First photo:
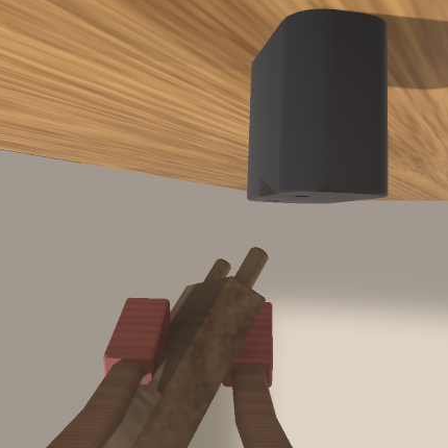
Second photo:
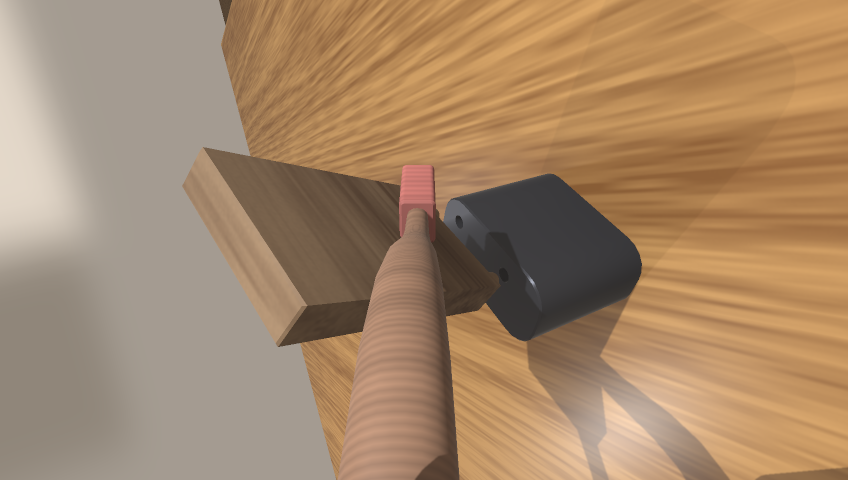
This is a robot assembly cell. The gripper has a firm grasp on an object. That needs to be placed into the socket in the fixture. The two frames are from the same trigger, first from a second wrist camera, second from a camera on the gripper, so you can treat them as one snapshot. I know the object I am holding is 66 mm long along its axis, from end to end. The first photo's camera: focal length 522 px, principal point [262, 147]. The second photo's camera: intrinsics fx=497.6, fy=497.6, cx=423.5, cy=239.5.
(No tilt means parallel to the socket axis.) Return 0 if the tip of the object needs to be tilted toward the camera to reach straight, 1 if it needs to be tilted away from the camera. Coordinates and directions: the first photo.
0

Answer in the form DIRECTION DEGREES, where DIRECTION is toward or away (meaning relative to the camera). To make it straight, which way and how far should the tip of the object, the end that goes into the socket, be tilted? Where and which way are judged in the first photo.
toward 21

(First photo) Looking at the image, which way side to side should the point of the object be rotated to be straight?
Left

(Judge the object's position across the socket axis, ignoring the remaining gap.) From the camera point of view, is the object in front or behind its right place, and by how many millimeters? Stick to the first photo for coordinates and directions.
In front, 10.9 mm

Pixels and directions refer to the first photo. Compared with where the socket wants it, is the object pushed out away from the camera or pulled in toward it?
Pulled in

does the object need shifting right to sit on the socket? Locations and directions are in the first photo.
yes

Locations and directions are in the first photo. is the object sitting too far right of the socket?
no
